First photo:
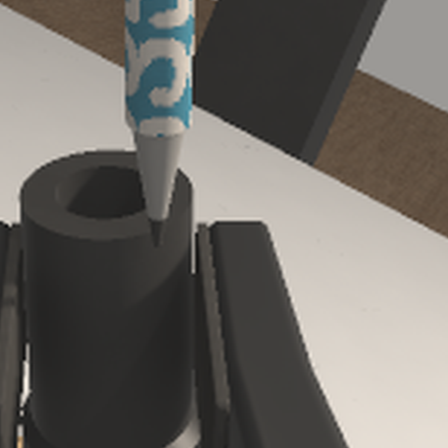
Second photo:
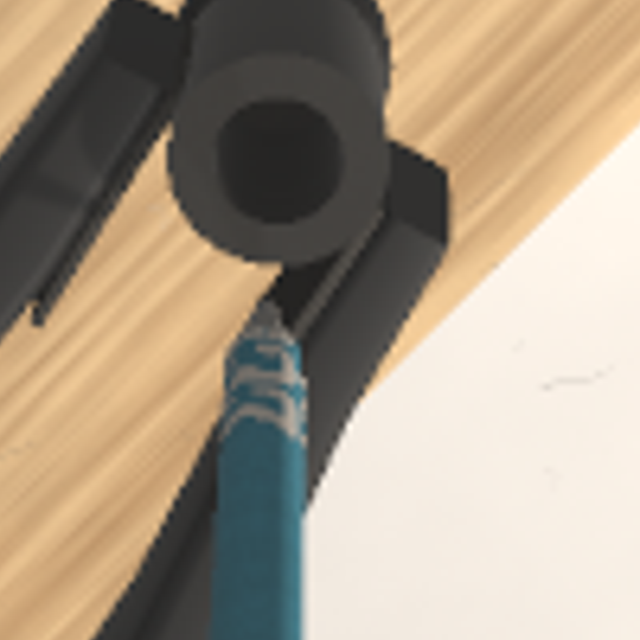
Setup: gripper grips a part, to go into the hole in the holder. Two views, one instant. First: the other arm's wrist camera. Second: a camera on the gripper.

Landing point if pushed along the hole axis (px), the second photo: (264, 294)
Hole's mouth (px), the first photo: (106, 191)
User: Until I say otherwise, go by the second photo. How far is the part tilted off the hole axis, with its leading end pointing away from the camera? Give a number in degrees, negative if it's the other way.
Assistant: -2
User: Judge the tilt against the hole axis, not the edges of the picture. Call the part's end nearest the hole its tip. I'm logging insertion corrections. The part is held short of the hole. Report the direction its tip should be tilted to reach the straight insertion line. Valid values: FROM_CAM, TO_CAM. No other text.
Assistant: FROM_CAM
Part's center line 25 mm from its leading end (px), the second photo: (262, 396)
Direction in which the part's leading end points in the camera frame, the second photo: [0.00, -0.39, 0.92]
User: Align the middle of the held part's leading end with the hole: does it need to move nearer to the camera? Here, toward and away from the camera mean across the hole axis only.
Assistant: Yes
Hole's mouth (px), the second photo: (278, 161)
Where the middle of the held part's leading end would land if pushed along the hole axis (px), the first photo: (157, 246)
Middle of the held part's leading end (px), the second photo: (264, 295)
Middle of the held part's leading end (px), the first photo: (157, 245)
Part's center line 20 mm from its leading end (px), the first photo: (158, 98)
